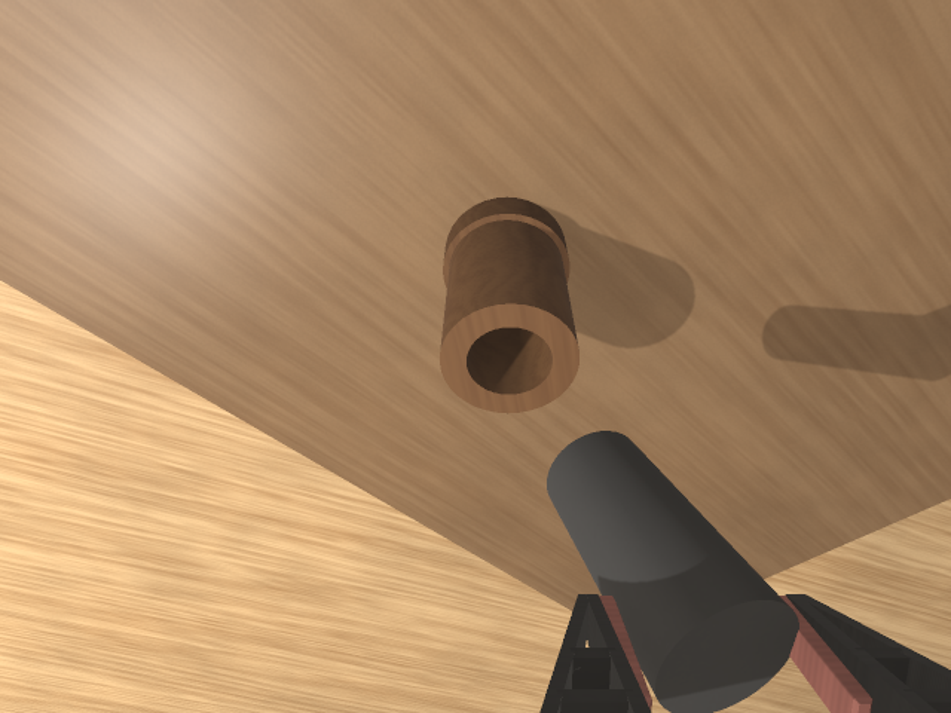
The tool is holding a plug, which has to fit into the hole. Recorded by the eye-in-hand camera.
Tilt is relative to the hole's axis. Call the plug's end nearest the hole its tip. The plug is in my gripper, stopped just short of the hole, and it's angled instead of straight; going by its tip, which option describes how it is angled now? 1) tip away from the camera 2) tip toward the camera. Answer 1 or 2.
1

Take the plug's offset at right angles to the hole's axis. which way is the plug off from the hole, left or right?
right

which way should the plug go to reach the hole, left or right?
left

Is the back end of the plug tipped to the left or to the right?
right

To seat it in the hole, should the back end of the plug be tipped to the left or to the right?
left

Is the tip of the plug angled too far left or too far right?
Too far left
